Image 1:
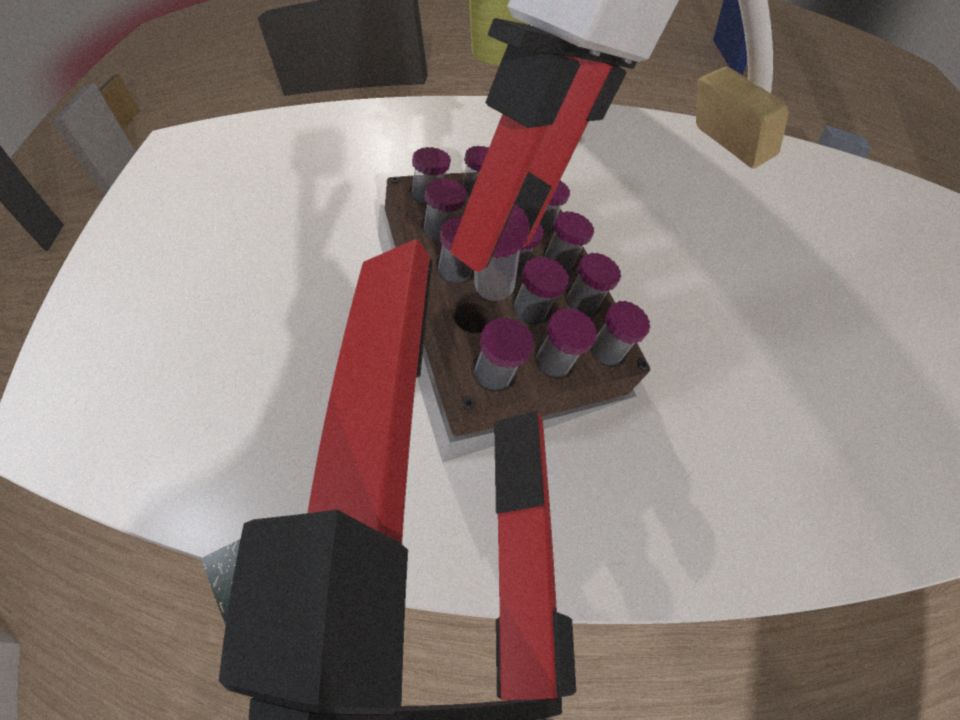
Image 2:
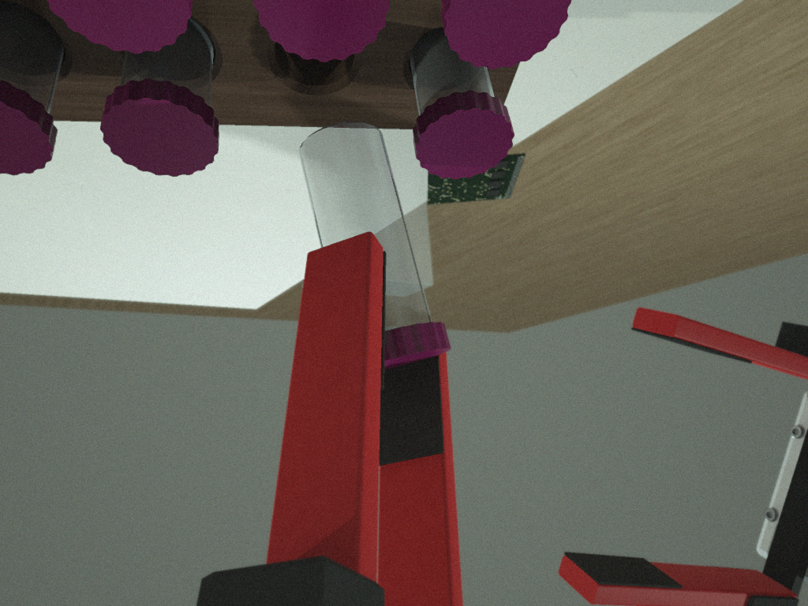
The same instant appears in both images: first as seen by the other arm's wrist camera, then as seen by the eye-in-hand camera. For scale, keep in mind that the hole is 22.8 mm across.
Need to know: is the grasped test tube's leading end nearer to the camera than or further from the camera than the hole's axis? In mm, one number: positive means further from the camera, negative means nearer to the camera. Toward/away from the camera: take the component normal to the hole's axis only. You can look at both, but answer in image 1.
-2.1

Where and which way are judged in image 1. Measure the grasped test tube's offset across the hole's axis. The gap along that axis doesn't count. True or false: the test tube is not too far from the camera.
True

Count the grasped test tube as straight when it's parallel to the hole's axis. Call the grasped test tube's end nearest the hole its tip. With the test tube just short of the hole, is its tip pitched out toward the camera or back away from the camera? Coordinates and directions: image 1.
Back away from the camera

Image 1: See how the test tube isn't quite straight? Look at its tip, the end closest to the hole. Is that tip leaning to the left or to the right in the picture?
Right

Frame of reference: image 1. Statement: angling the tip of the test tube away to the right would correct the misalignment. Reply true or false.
false
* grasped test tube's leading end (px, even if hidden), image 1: (494, 283)
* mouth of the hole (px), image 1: (473, 315)
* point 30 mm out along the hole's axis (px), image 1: (483, 283)
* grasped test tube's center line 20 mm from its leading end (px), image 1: (495, 265)
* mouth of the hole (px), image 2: (315, 58)
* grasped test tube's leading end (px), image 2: (340, 142)
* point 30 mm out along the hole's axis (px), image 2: (319, 137)
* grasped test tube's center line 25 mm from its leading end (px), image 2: (363, 234)
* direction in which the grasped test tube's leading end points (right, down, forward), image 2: [-0.24, -0.95, 0.18]
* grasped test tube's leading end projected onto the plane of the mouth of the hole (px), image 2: (333, 48)
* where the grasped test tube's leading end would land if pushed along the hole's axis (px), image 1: (481, 321)

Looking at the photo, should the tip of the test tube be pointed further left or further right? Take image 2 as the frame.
It should be pointed further right.

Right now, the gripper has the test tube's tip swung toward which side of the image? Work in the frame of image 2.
Left

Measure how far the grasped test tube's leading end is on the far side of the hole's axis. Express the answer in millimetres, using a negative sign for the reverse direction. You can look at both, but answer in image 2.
-3.4

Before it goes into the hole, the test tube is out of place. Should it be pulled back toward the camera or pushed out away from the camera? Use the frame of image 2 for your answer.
Pushed out
